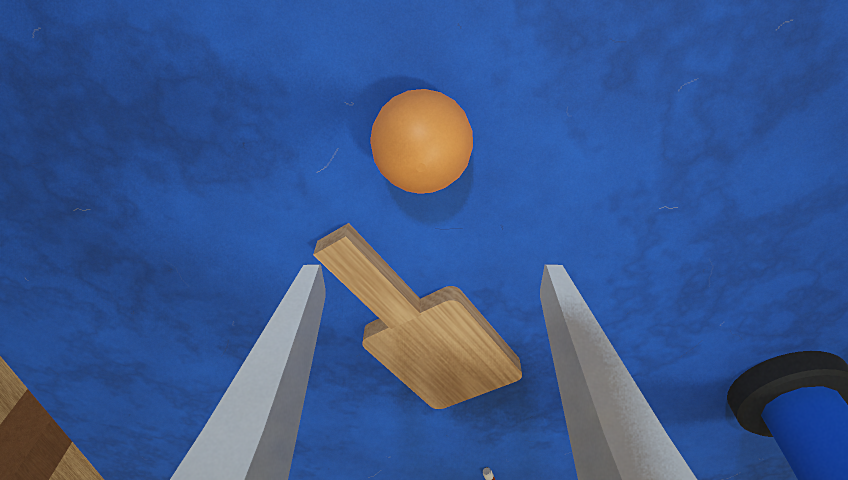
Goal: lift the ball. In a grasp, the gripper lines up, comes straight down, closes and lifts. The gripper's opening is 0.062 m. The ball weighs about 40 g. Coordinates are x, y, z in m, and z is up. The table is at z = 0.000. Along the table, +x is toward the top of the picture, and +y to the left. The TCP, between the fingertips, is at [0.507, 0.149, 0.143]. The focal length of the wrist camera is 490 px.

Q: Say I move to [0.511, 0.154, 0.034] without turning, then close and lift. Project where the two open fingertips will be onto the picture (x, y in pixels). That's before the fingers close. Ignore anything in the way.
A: [353, 110] and [490, 110]

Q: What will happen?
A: It slips out as the fingers close.

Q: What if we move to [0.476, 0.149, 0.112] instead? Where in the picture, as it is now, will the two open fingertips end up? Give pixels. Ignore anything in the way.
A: [348, 282] and [514, 282]

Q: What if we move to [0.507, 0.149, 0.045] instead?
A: [362, 128] and [502, 127]

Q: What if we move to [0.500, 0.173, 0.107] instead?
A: [277, 223] and [453, 222]

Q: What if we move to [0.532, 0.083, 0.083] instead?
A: [534, 109] and [714, 108]
